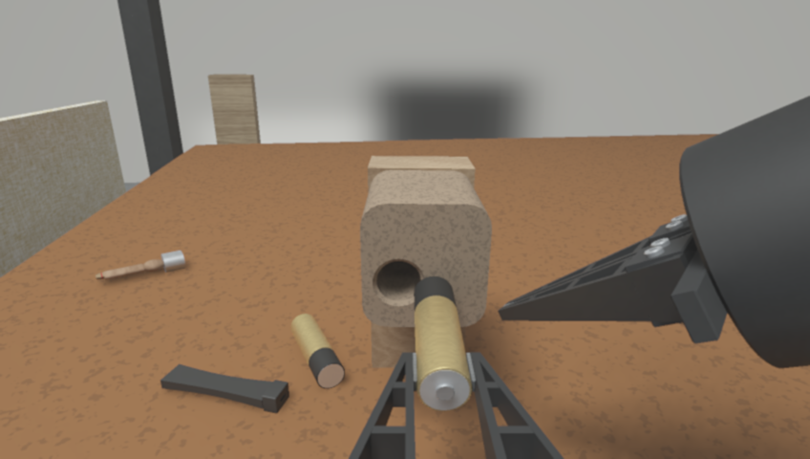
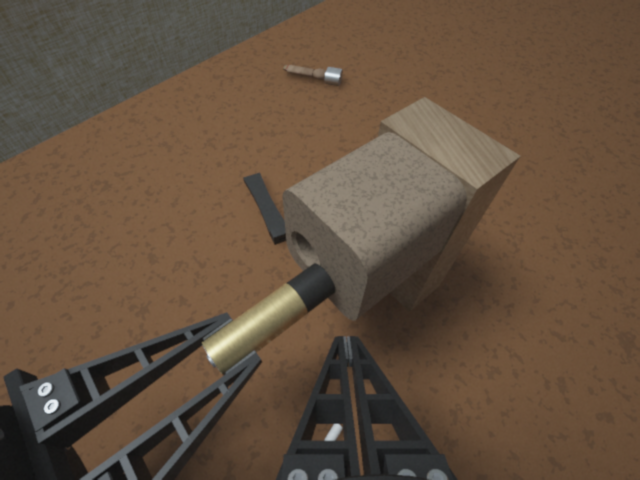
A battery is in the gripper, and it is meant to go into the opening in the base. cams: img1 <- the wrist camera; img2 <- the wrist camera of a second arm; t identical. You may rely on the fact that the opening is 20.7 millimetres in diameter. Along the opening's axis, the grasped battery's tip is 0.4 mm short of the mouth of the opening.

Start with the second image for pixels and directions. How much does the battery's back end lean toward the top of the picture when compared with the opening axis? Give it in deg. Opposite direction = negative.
-0.5

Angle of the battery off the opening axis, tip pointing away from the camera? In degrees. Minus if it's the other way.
-1.4

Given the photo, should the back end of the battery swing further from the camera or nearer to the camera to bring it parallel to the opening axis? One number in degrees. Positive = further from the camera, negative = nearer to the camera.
-1.4

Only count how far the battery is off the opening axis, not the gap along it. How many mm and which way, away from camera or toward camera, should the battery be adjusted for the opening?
2.1 mm away from the camera.

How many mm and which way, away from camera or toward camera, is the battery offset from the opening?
2.1 mm toward the camera.

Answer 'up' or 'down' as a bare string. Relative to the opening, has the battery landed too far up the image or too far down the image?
down

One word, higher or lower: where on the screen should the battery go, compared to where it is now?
higher
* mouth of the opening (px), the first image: [398, 282]
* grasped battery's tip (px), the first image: [433, 293]
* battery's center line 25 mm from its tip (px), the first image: [436, 323]
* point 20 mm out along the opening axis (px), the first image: [398, 304]
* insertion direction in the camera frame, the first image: [0.00, -0.34, 0.94]
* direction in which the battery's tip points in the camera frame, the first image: [0.00, -0.37, 0.93]
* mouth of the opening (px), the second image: [305, 251]
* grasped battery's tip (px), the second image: [324, 277]
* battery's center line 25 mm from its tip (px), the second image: [284, 306]
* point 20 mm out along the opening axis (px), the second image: [273, 272]
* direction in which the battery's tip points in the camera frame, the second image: [0.77, -0.53, 0.36]
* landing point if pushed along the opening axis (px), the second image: [325, 277]
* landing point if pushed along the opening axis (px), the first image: [433, 292]

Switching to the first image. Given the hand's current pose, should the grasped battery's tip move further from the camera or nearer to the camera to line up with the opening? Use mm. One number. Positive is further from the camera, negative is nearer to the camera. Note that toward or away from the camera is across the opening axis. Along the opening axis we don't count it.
-6.0

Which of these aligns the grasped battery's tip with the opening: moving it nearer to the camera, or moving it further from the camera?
nearer
